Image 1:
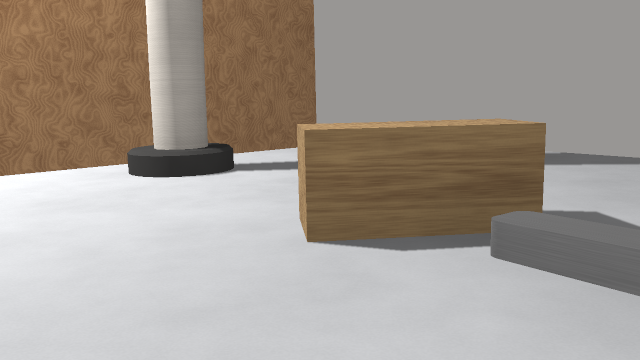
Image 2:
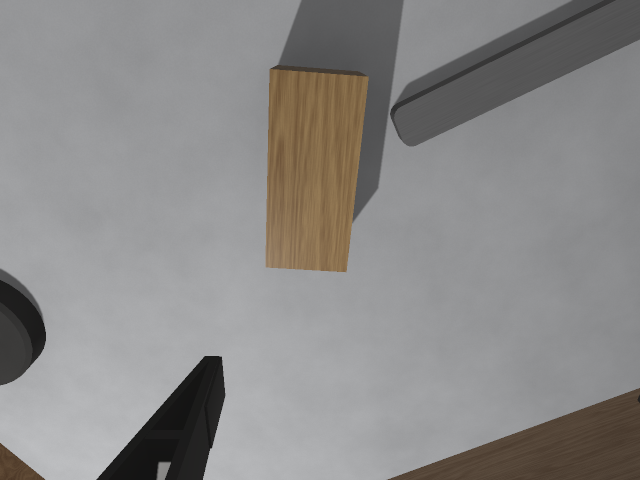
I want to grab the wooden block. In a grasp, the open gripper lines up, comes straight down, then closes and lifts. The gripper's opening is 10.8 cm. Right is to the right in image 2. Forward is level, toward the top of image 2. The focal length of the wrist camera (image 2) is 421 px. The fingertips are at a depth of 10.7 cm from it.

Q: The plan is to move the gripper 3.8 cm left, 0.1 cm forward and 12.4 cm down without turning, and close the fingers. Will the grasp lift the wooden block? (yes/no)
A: no

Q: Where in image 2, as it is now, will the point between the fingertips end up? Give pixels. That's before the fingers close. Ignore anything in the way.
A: [301, 207]

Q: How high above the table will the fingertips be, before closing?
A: 5.5 cm

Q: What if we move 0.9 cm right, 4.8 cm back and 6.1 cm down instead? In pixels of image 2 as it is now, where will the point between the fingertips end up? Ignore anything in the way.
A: [407, 362]

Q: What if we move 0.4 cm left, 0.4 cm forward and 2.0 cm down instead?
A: [407, 319]

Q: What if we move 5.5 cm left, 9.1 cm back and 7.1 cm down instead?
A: [267, 417]

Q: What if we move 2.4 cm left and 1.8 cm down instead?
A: [340, 335]
